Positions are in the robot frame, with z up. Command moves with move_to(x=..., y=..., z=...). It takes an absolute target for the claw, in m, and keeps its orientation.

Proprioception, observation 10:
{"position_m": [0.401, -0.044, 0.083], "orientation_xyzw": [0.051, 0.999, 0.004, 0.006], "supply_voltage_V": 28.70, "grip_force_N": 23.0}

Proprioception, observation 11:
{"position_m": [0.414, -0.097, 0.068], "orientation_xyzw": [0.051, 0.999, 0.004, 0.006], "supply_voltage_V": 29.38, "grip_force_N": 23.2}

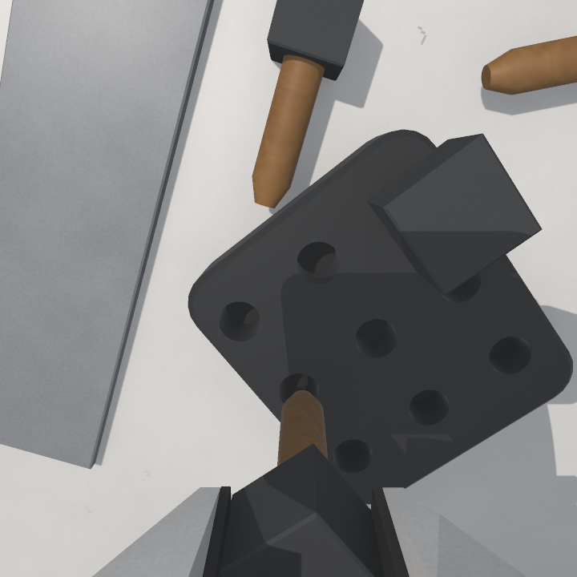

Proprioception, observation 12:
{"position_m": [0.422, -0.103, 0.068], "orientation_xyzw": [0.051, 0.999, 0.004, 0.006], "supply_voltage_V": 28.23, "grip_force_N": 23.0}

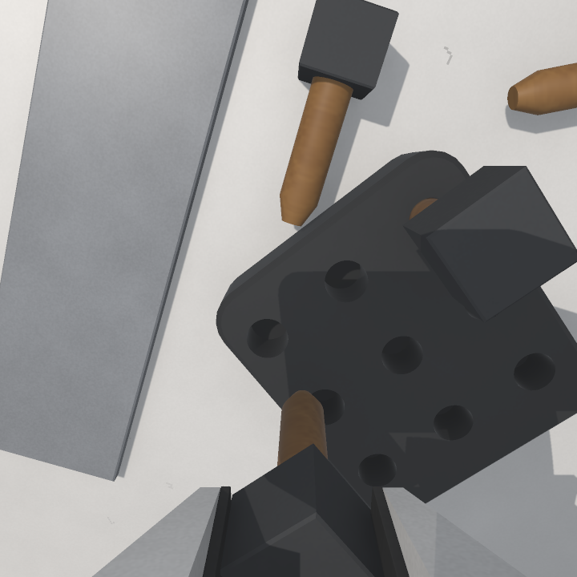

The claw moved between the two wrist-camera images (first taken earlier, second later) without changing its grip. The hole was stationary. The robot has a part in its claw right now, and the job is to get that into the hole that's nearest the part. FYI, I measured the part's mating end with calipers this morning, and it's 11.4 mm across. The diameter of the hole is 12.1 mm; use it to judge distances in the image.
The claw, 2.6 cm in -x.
move_to(x=0.396, y=-0.103, z=0.068)
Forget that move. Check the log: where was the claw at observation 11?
[0.414, -0.097, 0.068]
